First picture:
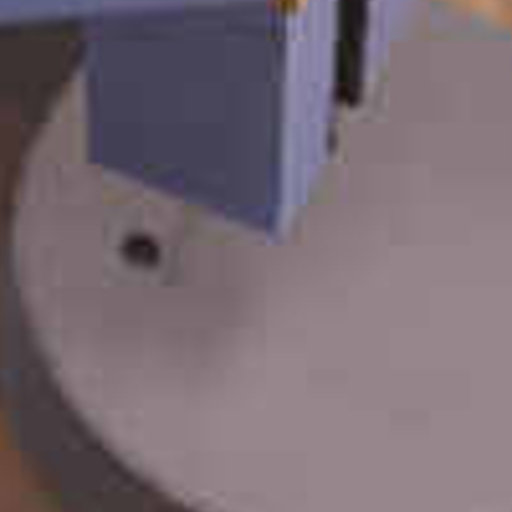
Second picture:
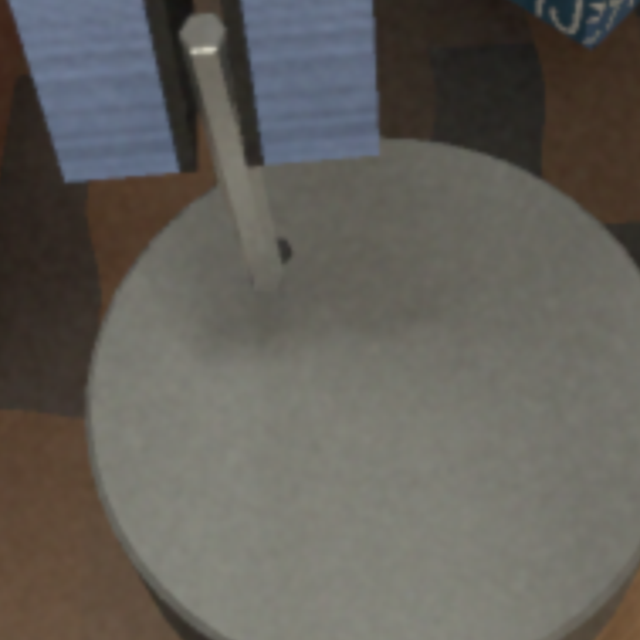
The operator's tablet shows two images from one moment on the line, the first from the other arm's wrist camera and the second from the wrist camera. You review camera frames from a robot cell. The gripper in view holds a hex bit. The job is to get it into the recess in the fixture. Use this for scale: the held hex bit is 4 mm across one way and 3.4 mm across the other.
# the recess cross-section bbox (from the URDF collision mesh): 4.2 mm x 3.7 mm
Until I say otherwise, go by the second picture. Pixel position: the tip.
(265, 276)
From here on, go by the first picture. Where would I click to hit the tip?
(175, 269)
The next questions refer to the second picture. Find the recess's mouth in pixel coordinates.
(274, 252)
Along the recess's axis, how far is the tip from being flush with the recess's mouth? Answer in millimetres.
1.7 mm
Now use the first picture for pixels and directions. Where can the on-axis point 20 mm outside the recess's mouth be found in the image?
(171, 143)
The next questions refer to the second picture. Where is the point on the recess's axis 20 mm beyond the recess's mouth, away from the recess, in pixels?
(256, 148)
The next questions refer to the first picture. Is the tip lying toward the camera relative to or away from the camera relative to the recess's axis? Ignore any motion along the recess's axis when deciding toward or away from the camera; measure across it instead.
toward
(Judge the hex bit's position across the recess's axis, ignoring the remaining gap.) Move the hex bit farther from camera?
Yes
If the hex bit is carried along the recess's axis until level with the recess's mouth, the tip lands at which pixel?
(172, 278)
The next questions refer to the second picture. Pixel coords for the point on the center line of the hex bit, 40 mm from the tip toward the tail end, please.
(213, 74)
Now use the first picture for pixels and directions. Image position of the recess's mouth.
(140, 251)
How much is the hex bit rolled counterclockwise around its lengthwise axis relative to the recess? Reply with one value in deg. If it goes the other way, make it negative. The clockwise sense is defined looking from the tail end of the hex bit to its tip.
11.4
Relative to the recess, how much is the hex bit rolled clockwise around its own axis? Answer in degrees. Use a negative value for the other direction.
-11.4
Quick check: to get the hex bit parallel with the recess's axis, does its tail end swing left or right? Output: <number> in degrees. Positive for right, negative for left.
-4.7
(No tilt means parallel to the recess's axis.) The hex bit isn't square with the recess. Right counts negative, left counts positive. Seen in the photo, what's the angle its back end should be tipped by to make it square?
4.7°
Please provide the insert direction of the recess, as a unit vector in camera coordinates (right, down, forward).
[-0.01, 0.48, 0.88]
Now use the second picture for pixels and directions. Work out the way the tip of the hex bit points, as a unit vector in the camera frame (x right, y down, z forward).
[0.09, 0.43, 0.90]
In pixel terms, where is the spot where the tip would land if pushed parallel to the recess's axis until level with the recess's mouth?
(266, 284)
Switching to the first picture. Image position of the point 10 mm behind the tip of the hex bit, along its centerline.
(199, 223)
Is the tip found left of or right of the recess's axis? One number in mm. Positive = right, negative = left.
3.5
